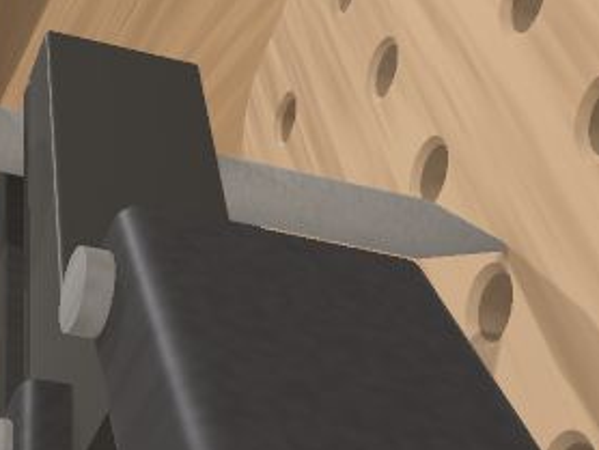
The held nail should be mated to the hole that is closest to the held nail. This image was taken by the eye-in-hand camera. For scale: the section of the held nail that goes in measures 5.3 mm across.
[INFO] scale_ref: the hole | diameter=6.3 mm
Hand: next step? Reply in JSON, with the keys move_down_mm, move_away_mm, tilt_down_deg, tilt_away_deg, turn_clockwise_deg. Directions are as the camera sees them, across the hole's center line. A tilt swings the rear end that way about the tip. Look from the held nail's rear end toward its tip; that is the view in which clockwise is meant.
{"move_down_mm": 5.4, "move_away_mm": 0.7, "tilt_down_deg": 0, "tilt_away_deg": 2, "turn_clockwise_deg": 0}
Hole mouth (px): (488, 305)
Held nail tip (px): (503, 246)
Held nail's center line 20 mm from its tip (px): (295, 202)
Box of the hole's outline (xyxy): [469, 271, 507, 340]
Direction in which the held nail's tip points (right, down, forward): [0.96, 0.20, 0.18]
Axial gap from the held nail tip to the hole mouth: 0 mm
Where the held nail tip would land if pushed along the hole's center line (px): (504, 247)
